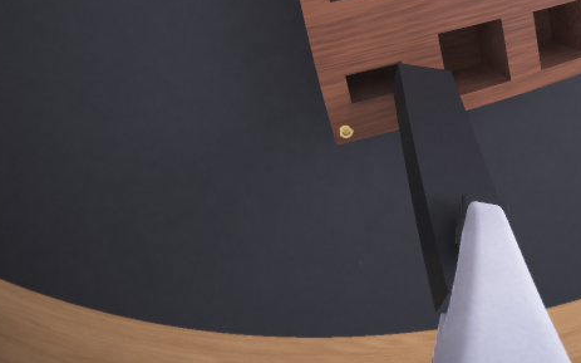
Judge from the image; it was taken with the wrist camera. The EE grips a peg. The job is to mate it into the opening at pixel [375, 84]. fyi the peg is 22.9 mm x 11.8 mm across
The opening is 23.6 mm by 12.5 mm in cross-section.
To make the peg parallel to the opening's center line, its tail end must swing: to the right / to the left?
Right
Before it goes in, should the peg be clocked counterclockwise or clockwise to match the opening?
counterclockwise
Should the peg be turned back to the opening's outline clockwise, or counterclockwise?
counterclockwise
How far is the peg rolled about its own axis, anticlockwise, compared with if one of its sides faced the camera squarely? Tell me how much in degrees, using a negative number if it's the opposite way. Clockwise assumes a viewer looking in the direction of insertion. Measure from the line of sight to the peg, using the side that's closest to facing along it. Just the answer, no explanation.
-26
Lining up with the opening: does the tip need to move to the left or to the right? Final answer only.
Left
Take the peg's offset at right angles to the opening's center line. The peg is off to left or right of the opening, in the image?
Right
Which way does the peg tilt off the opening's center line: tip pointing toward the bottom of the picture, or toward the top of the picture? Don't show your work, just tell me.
Up
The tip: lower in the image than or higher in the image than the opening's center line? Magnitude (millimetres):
1.8 mm higher
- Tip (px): (421, 78)
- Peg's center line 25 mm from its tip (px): (431, 115)
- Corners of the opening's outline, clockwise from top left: (345, 76), (399, 63), (405, 91), (352, 104)
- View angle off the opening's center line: 17°
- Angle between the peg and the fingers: 28°
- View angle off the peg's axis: 36°
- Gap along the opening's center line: 2.3 mm
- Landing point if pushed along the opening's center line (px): (420, 76)
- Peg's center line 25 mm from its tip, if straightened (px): (437, 95)
